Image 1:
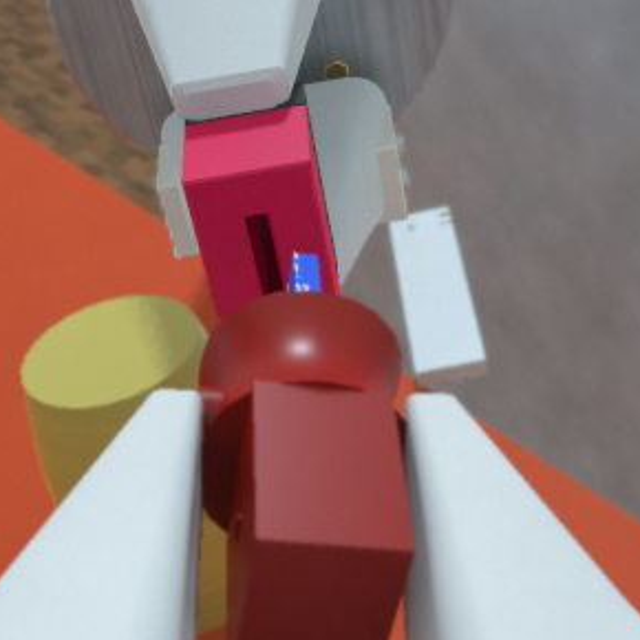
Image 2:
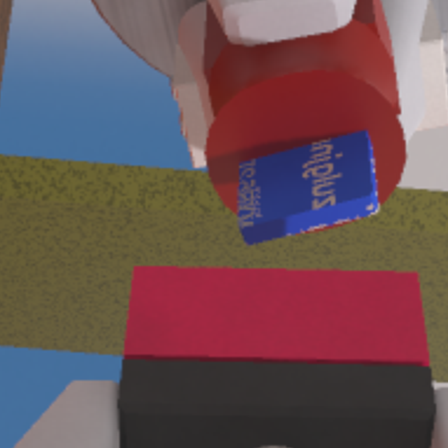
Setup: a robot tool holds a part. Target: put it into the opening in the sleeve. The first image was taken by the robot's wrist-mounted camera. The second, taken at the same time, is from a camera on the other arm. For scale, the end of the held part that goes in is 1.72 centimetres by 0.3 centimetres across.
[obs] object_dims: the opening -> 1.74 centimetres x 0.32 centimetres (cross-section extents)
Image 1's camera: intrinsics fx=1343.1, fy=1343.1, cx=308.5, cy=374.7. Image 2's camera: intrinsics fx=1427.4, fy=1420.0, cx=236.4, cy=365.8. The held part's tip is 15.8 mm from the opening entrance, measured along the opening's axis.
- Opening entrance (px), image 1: [267, 269]
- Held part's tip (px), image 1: [295, 306]
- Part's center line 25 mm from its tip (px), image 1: [303, 434]
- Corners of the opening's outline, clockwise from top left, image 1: [244, 219], [267, 215], [289, 316], [268, 319]
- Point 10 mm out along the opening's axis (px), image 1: [269, 311]
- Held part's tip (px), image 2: [308, 221]
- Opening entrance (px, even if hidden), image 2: [273, 327]
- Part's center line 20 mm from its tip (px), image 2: [304, 135]
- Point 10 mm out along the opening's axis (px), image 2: [272, 275]
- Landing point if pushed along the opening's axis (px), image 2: [311, 299]
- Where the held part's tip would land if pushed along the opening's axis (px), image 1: [291, 239]

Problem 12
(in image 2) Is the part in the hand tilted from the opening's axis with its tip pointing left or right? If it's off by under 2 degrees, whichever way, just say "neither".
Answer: neither

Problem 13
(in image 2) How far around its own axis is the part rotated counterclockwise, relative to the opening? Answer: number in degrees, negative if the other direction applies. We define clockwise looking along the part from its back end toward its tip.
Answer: -18.7

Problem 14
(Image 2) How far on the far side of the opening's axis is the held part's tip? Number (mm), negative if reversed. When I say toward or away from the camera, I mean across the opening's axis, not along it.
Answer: -3.9

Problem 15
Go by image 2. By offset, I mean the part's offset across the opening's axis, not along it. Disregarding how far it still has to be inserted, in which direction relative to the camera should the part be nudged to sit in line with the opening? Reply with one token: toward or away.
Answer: away

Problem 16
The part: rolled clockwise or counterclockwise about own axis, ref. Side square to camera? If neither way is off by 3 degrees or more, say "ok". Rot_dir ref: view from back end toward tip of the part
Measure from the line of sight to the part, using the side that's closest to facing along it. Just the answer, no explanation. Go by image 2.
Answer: Clockwise

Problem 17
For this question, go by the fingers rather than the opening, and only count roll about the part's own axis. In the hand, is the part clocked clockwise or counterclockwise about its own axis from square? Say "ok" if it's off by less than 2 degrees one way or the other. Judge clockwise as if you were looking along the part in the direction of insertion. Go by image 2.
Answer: Clockwise

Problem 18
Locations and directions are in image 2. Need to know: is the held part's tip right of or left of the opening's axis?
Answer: Right

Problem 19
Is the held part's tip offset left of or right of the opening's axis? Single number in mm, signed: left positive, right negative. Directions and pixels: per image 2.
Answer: -4.4

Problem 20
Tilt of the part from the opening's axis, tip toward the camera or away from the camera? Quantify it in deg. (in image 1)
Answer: 0.0 degrees

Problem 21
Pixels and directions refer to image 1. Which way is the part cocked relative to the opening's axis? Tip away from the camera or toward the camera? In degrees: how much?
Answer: 0.0 degrees
